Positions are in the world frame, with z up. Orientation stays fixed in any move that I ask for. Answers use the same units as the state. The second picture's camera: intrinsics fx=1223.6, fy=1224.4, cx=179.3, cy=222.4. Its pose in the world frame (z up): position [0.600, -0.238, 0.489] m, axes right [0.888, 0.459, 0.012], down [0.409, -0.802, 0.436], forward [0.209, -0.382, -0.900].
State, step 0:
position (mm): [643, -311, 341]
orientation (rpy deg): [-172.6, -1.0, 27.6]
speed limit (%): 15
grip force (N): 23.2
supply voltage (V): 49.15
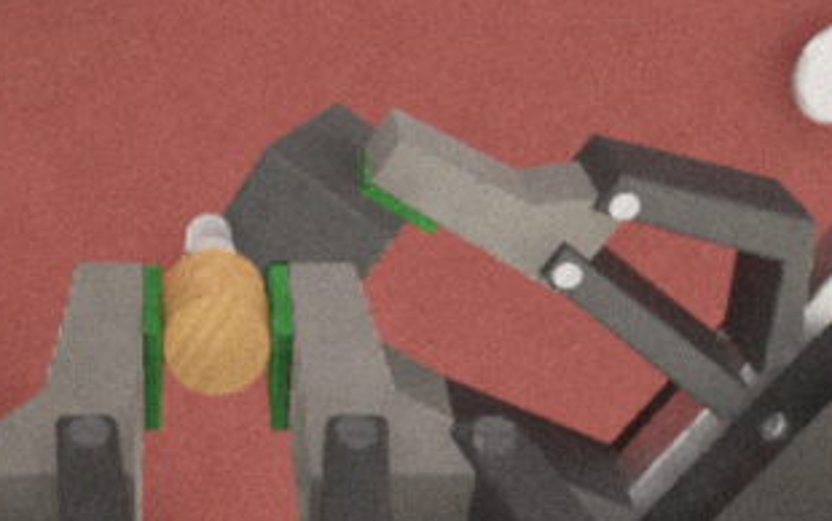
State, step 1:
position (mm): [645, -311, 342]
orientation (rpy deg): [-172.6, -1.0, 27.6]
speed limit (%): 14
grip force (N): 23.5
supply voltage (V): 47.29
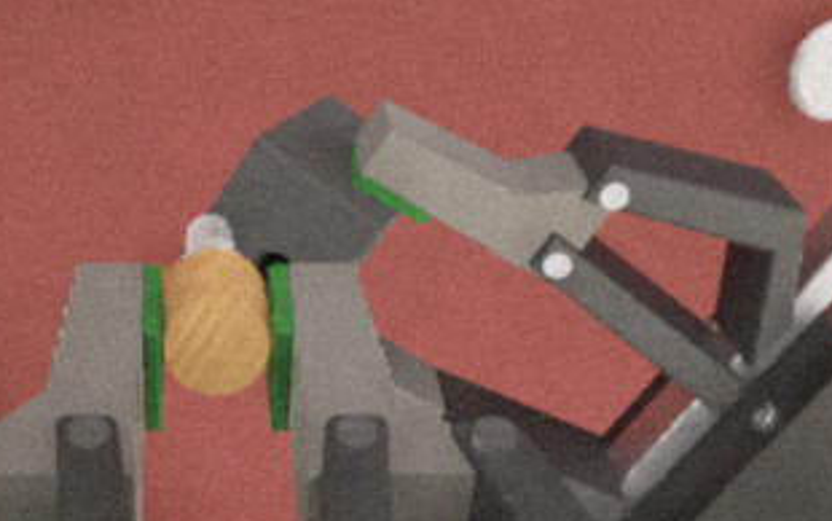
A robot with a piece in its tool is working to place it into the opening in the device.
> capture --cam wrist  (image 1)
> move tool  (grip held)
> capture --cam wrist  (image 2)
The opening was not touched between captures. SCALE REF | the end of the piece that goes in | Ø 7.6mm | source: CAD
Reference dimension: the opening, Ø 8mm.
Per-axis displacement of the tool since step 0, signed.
[2, 0, 1]
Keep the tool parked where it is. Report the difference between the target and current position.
[0, 0, 0]
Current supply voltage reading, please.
47.29 V
